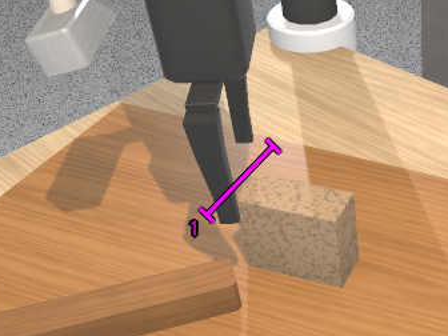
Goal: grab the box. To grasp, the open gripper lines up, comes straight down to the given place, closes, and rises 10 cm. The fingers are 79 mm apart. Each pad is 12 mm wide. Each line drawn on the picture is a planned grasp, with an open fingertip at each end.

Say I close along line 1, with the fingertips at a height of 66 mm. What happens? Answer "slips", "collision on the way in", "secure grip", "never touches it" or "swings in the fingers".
never touches it
